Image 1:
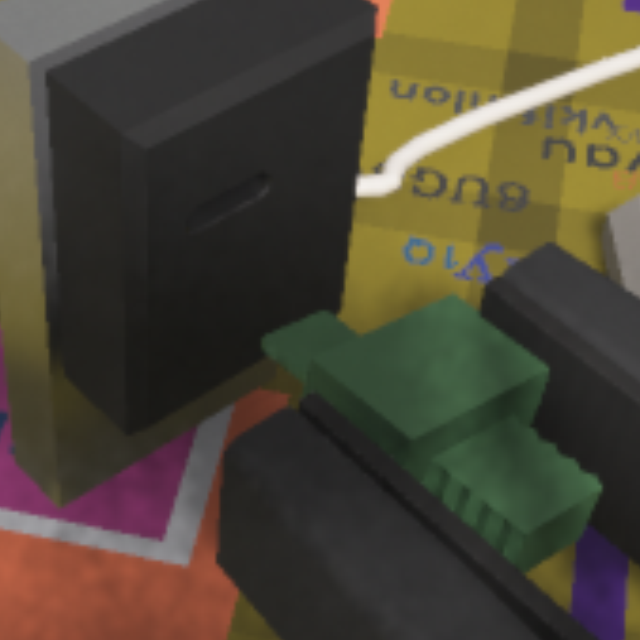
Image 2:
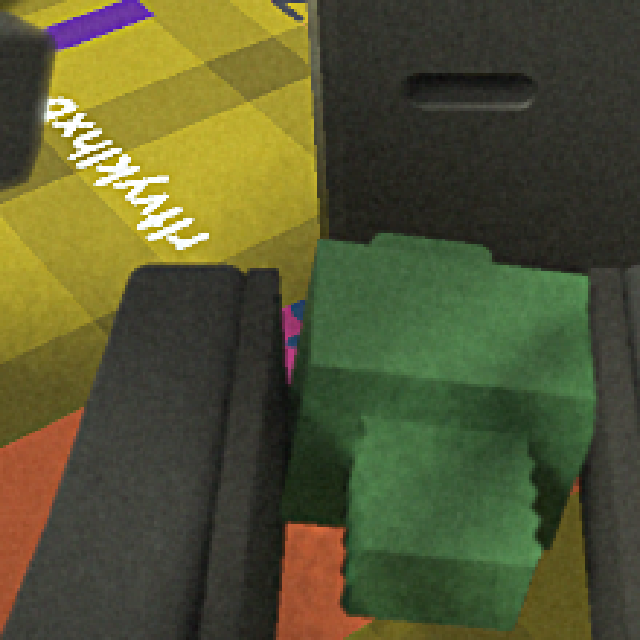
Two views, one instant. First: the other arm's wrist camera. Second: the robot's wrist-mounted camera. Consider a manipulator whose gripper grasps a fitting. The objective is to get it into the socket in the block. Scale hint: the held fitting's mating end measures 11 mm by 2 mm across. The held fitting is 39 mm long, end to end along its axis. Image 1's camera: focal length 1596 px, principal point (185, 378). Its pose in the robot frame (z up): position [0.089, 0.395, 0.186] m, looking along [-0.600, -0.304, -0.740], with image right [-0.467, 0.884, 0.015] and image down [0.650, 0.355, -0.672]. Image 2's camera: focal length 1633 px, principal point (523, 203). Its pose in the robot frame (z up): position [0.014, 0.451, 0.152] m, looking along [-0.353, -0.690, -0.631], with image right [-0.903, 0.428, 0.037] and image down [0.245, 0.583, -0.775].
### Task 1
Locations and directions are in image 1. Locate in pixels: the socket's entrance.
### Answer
(229, 202)

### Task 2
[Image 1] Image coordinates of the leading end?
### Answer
(293, 328)

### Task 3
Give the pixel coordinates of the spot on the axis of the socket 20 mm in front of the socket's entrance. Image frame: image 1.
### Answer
(346, 297)

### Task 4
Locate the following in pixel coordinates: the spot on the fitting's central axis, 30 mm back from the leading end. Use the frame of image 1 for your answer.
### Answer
(490, 485)

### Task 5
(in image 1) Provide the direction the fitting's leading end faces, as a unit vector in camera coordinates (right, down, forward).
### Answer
[-0.65, -0.56, 0.52]

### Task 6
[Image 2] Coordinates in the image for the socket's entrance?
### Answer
(469, 90)

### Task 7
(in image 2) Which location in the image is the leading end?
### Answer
(431, 247)

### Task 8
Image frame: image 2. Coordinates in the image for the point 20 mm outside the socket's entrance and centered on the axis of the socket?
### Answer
(472, 225)

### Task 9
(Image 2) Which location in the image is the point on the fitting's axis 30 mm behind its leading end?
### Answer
(437, 499)

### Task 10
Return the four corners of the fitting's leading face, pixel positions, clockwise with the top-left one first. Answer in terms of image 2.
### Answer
(377, 231), (489, 247), (484, 262), (373, 247)

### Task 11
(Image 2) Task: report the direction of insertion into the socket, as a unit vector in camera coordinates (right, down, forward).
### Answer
[-0.04, -0.63, 0.77]

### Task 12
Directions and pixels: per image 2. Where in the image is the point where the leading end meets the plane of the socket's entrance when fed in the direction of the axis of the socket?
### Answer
(432, 140)

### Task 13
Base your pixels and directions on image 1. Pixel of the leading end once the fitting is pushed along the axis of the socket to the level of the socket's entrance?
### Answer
(204, 253)

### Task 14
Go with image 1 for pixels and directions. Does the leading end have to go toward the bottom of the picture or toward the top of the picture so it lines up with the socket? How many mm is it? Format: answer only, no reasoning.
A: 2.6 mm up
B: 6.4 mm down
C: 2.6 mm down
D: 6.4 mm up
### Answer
D

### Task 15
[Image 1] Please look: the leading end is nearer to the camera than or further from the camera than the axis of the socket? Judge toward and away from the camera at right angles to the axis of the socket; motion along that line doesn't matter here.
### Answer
further

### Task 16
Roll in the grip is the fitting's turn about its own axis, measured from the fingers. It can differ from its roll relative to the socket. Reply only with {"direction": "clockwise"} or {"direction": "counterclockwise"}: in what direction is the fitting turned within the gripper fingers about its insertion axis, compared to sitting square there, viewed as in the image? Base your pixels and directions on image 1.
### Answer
{"direction": "clockwise"}

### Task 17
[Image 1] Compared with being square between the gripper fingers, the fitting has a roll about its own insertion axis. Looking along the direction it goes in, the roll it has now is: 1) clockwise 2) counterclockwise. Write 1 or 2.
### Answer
1

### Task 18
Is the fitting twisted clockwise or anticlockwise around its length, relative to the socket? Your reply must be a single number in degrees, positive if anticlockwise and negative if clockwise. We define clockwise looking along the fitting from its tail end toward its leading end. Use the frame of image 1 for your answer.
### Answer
-11

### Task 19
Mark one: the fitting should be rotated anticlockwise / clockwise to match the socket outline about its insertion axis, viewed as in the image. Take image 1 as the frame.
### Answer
anticlockwise

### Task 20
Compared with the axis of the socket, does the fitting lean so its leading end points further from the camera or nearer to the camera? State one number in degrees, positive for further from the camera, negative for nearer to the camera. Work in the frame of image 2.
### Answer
1

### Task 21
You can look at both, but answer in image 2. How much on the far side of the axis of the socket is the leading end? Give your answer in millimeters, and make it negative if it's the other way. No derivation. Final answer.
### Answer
6.0

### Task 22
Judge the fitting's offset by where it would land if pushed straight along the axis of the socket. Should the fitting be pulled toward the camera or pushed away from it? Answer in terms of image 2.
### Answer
pulled

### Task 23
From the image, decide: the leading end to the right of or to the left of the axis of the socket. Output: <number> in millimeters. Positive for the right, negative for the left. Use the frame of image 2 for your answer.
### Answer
-3.6

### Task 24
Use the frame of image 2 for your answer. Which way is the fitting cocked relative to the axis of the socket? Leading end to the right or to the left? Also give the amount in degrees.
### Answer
left, 1°
